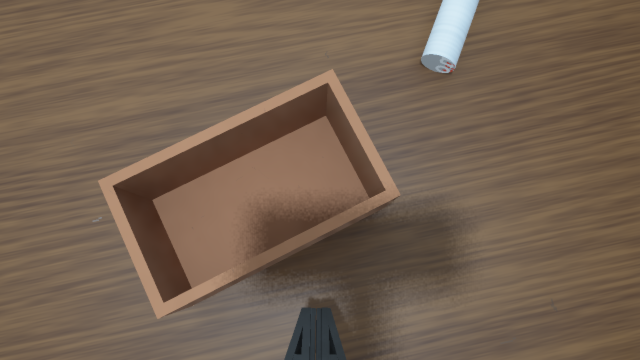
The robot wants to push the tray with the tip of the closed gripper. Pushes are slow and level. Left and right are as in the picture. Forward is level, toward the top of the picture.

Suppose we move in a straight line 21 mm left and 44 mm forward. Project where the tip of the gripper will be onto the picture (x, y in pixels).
[260, 201]

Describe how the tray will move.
It slides along with almost no turn.

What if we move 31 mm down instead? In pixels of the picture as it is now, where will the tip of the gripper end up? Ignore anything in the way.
[316, 311]

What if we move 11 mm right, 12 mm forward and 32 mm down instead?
[340, 283]
